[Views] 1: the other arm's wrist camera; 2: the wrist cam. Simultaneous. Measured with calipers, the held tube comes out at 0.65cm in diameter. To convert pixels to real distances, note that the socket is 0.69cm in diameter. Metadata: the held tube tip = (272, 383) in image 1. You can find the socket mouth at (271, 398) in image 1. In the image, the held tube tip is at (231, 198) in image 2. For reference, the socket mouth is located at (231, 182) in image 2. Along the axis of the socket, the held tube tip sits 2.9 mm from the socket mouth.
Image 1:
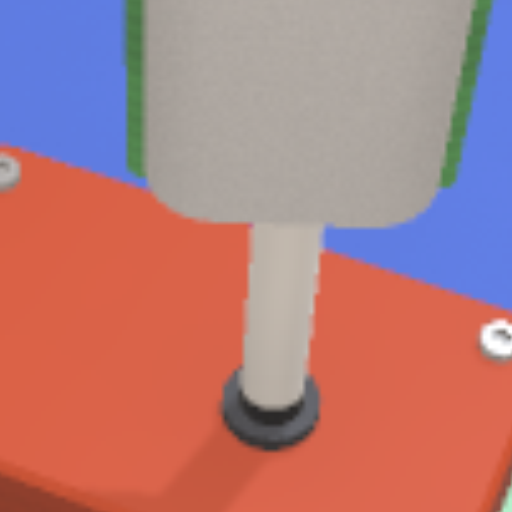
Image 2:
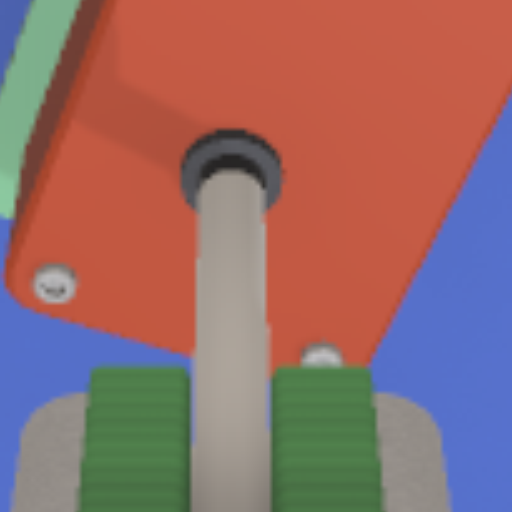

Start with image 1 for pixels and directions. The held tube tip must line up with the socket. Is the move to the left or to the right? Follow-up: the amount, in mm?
0.0 mm
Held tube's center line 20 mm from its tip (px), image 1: (284, 262)
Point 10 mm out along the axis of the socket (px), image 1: (276, 342)
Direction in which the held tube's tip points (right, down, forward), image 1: [0.04, 0.54, 0.84]
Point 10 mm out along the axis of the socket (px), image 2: (231, 238)
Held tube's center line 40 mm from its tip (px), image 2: (231, 465)
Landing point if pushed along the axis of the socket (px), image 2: (231, 182)
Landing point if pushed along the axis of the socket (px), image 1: (271, 398)
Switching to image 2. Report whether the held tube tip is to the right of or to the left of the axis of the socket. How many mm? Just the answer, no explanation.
0.0 mm
